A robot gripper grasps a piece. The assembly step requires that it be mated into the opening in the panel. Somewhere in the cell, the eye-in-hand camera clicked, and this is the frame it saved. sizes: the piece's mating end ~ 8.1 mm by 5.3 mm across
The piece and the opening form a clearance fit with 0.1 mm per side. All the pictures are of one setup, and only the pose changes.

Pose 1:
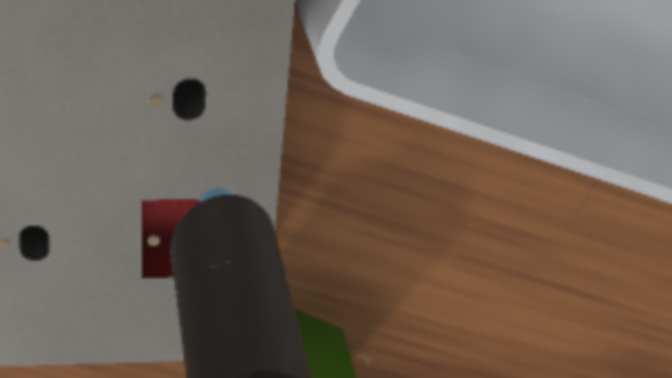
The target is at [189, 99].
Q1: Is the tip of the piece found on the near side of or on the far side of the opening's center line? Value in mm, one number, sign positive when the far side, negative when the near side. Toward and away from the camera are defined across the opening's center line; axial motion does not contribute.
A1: 0.8
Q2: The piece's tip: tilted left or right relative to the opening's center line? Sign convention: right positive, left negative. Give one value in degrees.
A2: 0
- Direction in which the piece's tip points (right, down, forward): [-0.02, -0.54, 0.84]

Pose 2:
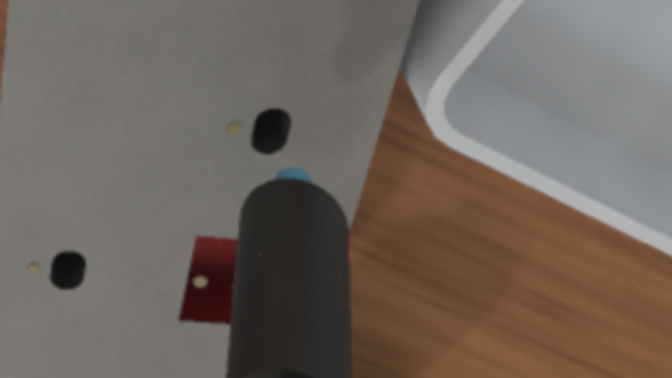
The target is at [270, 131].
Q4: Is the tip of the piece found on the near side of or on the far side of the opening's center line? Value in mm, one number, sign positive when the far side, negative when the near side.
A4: 3.3
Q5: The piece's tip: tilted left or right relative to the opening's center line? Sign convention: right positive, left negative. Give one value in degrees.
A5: 12
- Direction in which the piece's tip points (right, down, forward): [0.17, -0.60, 0.78]

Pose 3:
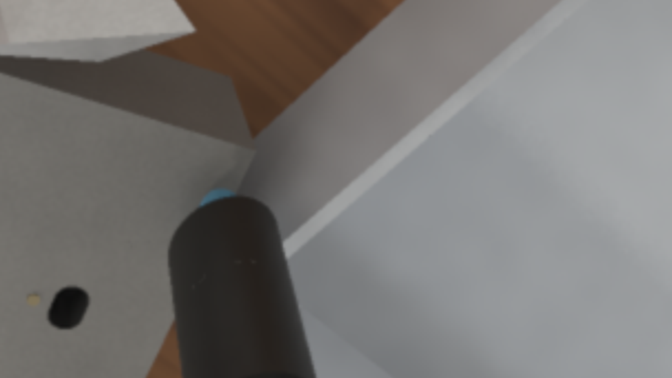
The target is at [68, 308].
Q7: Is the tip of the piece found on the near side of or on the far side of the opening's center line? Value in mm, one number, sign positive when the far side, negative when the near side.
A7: -14.2
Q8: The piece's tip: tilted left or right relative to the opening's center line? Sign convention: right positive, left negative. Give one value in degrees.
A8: 2
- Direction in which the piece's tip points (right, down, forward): [-0.02, -0.54, 0.84]
